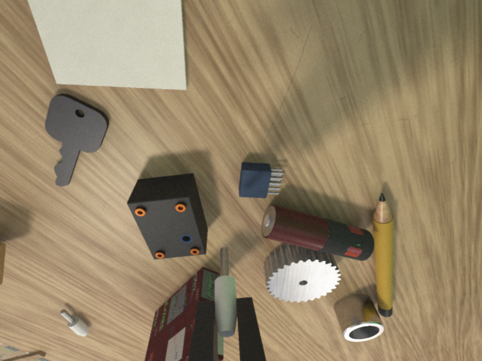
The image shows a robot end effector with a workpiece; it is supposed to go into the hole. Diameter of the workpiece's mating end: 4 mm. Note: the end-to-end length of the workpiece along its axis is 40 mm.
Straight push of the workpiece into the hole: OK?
No. Tilt the workpiece's rear end 2° left and 2° closer to the camera, pivoting on its tip. Move the workpiece 20.5 mm left and 10.3 mm farther from the camera. Then slide it straight in.
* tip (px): (224, 248)
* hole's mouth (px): (186, 238)
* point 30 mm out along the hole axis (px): (178, 287)
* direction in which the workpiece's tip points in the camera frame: [-0.08, -0.62, 0.78]
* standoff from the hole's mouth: 13.9 mm
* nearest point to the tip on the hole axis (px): (183, 259)
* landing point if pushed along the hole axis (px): (224, 228)
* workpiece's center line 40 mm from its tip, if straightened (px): (223, 331)
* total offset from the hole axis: 23.0 mm
